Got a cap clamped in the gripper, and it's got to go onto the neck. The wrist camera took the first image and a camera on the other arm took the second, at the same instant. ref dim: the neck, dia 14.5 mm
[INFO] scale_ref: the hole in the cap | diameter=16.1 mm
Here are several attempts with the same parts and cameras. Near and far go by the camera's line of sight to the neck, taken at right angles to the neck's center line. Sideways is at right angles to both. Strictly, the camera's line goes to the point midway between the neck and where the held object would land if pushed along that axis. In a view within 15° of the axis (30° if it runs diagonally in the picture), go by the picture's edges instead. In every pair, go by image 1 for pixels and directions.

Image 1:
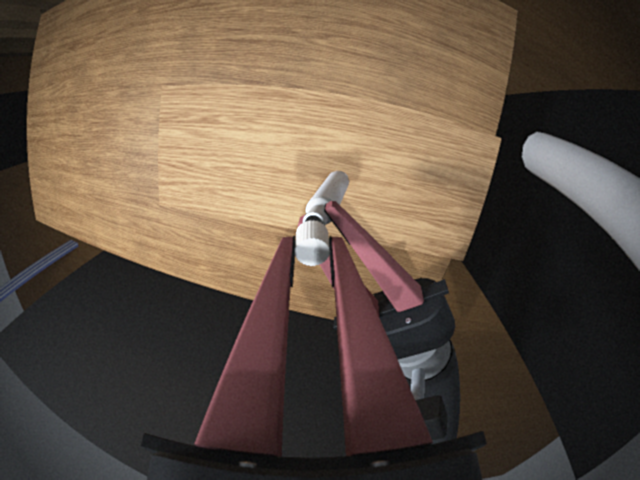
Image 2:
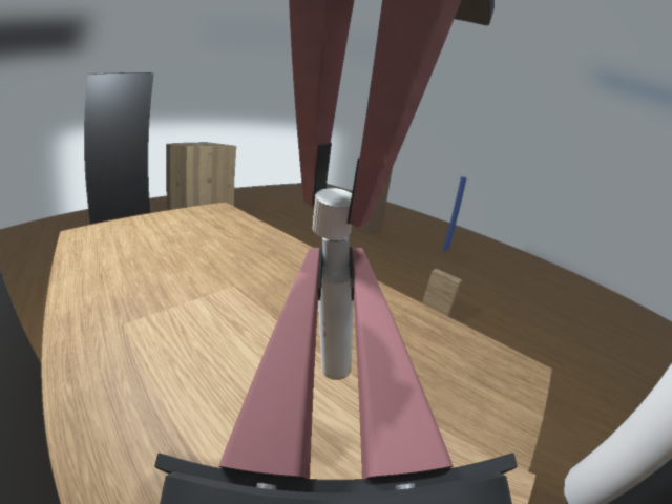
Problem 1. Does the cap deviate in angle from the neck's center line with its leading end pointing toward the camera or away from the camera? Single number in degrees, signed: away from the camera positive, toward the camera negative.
-1

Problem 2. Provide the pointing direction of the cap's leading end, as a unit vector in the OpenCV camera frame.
[-0.02, -0.59, 0.81]

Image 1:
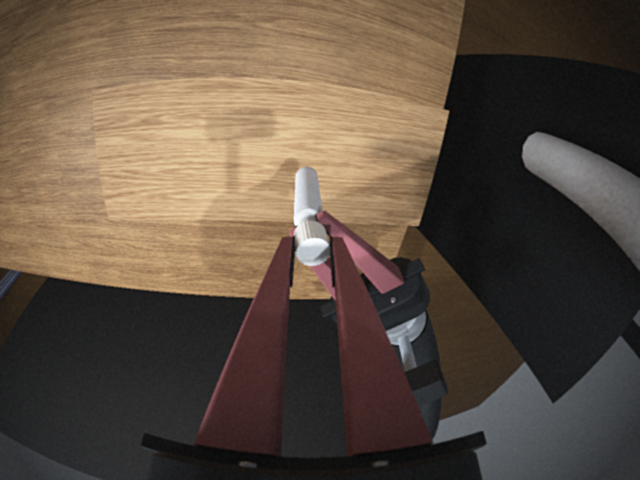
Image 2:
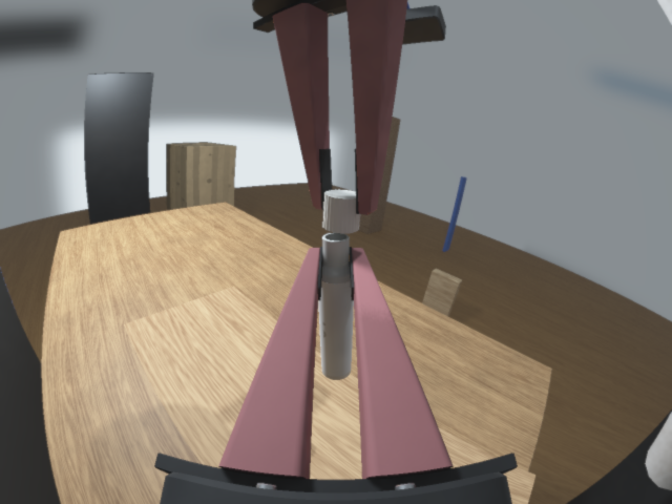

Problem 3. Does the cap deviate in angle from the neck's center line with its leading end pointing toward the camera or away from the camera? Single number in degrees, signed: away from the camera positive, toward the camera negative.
0

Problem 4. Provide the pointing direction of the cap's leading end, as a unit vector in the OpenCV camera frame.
[-0.14, -0.58, 0.80]

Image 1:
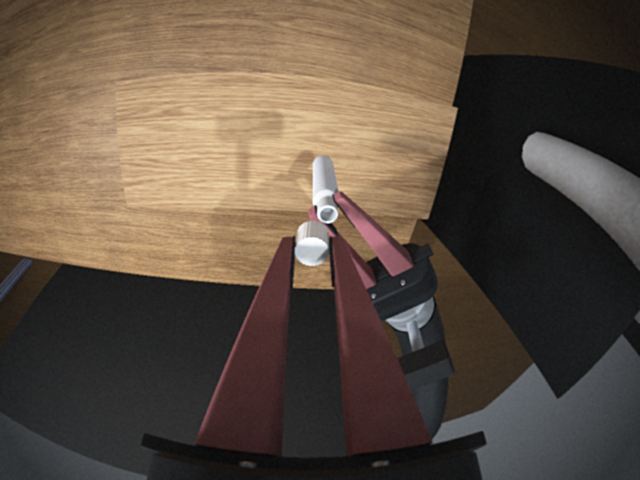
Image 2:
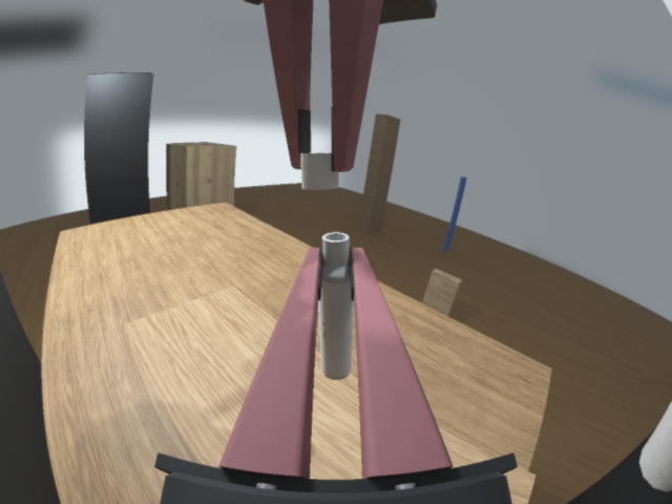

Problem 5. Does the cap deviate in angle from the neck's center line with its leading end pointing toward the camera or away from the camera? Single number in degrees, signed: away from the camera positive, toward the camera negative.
+2

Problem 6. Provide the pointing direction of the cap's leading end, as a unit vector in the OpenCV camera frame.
[0.01, -0.57, 0.82]

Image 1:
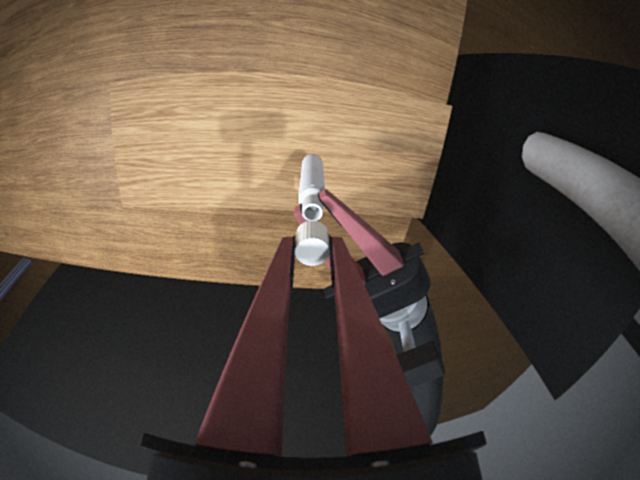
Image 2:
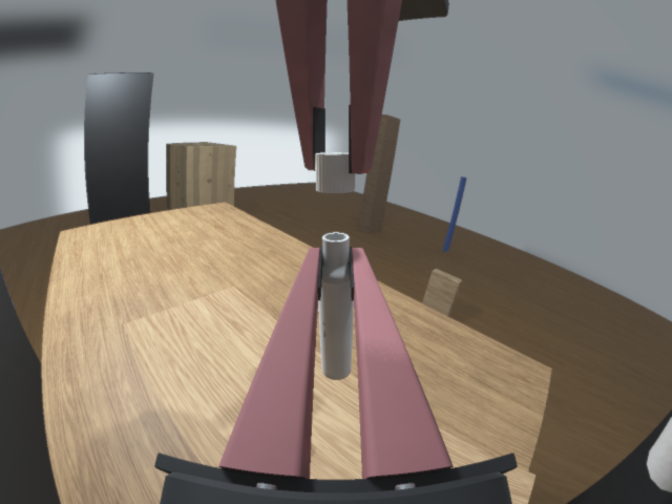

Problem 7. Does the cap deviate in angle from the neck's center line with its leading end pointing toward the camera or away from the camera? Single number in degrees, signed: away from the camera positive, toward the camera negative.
0

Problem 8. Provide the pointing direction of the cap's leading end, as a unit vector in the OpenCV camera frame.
[-0.02, -0.59, 0.81]

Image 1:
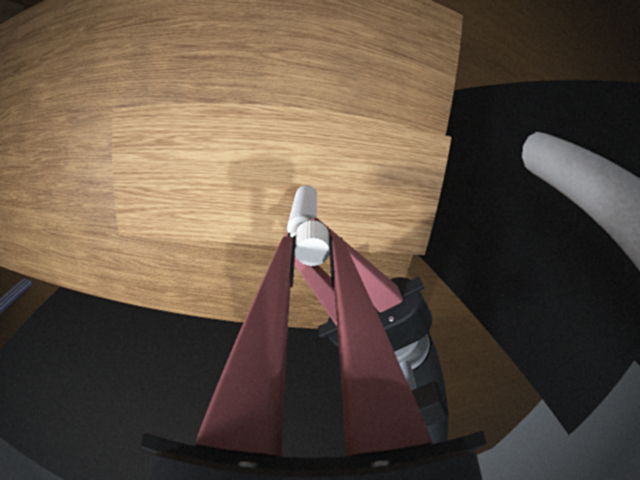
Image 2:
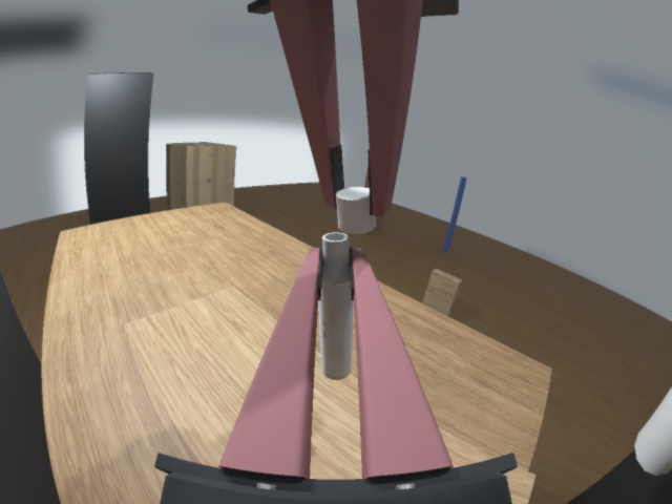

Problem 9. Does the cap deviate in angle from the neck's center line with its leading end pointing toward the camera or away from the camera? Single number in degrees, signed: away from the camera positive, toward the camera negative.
-9

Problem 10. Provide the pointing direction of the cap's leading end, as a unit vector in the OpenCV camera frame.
[-0.02, -0.59, 0.81]
